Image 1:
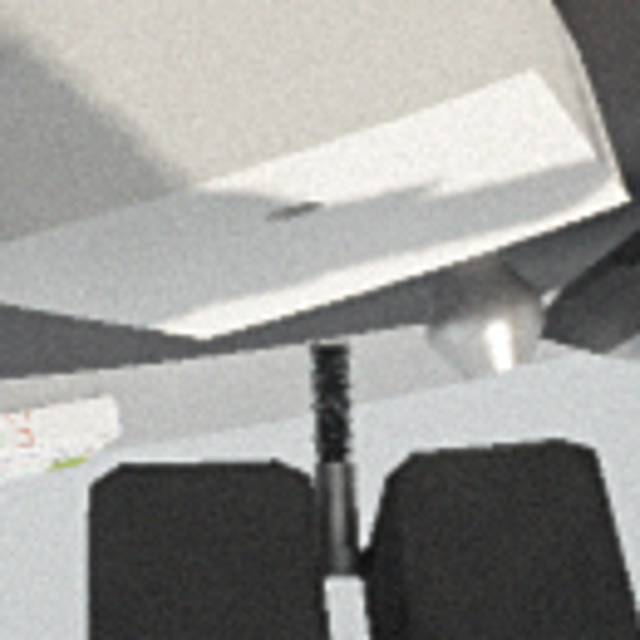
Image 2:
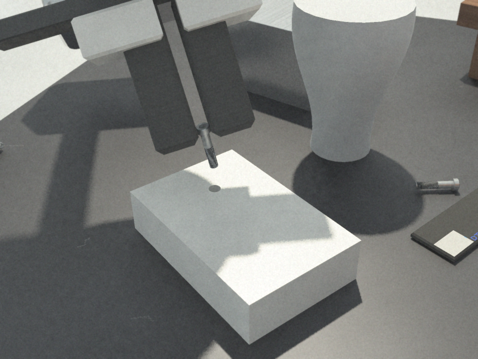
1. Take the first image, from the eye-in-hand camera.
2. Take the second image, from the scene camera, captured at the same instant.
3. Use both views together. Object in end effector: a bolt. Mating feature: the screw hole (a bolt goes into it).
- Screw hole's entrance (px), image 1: (294, 210)
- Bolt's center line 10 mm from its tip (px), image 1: (335, 488)
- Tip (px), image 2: (214, 166)
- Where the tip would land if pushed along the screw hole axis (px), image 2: (215, 189)
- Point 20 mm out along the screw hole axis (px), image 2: (212, 137)
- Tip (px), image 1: (329, 343)
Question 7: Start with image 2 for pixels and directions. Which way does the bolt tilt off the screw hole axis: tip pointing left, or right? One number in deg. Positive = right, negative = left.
11.2
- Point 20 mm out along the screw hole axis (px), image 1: (368, 489)
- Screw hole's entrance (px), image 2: (214, 188)
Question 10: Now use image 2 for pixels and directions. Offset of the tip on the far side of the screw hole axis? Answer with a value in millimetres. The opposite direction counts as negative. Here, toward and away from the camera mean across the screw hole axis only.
-0.6
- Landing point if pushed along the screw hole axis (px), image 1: (294, 212)
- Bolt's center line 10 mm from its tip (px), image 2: (207, 141)
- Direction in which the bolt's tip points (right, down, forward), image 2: [0.20, 0.76, 0.62]
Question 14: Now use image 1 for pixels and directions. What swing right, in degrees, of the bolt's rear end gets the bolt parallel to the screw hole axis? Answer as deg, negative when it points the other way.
11.7
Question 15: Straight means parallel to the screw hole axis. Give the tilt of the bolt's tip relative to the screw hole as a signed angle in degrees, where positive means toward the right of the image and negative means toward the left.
+11.7°
